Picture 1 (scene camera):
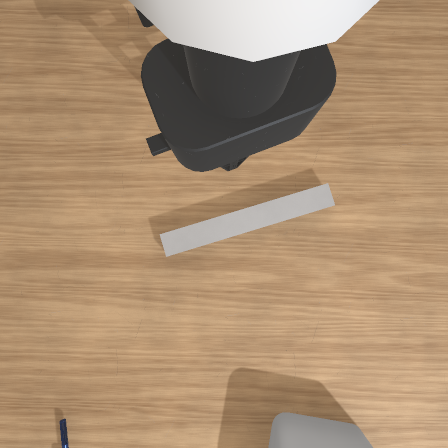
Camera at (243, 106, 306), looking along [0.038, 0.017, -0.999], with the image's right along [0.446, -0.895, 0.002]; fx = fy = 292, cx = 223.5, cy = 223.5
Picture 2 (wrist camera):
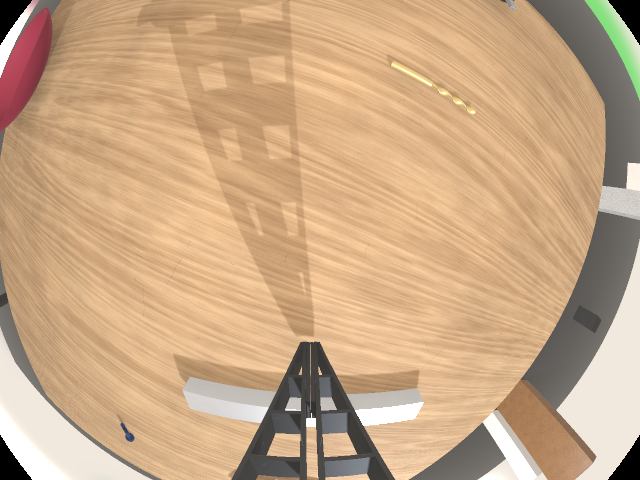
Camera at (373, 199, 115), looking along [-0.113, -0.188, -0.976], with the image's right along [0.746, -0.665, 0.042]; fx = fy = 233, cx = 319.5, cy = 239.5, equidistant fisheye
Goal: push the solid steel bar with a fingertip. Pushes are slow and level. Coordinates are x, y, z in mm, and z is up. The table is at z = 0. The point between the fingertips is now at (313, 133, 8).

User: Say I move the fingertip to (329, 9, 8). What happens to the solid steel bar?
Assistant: It slides, and turns clockwise by about 10° (seen from above).
